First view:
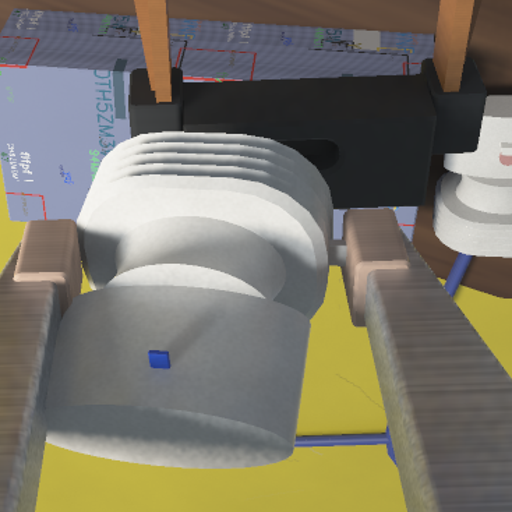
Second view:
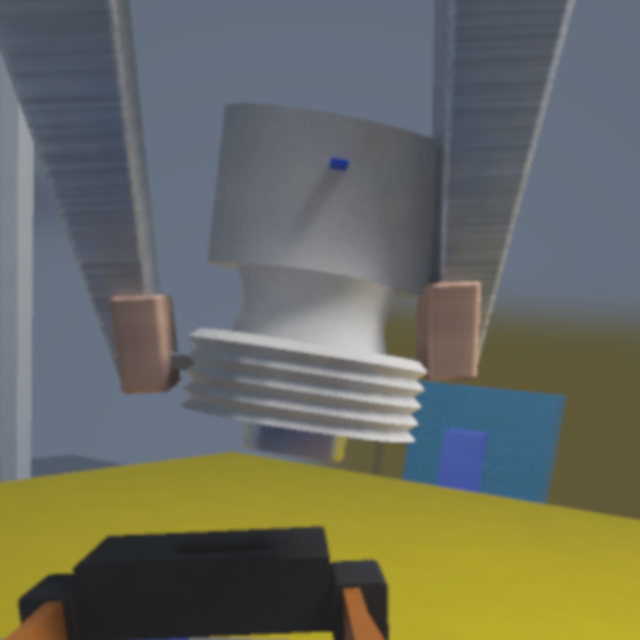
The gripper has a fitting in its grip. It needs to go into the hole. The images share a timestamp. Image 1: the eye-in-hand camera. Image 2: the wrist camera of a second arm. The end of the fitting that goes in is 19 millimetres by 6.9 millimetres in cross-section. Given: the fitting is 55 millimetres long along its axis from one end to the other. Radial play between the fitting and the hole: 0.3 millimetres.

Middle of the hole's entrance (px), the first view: [290, 158]
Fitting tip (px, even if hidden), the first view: [218, 195]
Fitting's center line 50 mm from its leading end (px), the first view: [161, 409]
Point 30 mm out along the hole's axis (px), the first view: [304, 259]
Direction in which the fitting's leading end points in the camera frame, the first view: [0.18, -0.65, 0.74]
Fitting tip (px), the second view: [292, 453]
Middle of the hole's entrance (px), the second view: [224, 546]
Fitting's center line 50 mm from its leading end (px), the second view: [335, 163]
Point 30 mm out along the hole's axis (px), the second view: [213, 395]
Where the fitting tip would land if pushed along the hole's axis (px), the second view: [297, 551]
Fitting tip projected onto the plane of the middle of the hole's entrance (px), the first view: [215, 134]
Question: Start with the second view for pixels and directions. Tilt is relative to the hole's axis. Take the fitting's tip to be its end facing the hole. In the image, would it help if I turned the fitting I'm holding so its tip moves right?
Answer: Yes
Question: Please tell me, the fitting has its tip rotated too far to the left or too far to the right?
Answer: Too far to the left.
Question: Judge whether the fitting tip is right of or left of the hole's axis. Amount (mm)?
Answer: Right, 14.2 mm
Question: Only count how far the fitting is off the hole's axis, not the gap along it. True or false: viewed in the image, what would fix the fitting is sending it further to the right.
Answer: False
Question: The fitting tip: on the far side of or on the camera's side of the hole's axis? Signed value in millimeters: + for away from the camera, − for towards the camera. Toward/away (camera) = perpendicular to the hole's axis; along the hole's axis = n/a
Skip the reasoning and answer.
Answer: -7.3
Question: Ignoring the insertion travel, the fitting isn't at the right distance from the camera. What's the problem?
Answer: It's too close to the camera.
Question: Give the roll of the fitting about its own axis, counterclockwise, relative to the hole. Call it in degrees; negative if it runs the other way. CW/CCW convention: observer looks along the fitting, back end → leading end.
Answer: +3
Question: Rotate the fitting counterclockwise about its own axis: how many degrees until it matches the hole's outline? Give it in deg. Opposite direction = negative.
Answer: -3
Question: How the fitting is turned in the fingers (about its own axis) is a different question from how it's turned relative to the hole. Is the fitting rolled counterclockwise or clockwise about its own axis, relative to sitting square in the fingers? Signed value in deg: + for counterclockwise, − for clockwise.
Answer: +3
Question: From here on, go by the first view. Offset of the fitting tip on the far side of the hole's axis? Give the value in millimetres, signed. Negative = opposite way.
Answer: -7.5
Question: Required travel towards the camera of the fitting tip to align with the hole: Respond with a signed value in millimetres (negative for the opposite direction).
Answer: -7.5
